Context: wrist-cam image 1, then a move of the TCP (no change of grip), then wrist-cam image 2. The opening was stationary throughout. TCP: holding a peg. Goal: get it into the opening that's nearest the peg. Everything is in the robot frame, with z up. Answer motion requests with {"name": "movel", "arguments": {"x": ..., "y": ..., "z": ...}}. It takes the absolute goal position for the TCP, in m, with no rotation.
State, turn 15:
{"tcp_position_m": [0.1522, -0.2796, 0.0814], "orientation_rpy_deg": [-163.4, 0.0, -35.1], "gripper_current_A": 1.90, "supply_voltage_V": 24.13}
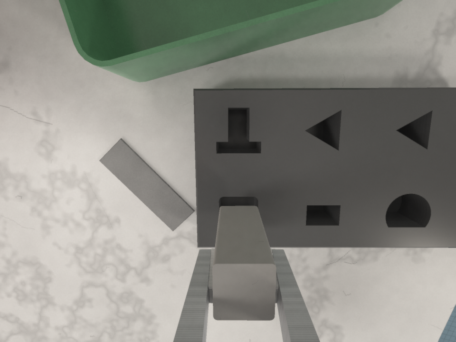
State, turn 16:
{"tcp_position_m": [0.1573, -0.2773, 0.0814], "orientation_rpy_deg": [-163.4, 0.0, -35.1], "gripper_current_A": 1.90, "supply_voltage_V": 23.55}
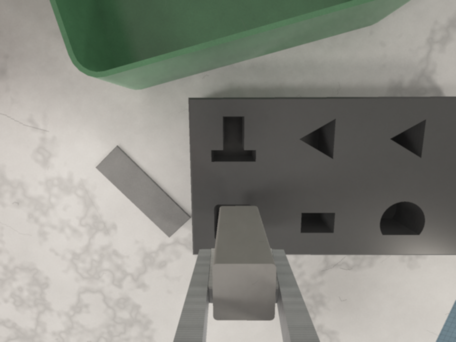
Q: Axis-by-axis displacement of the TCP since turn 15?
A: [0.0051, 0.0023, 0.0000]
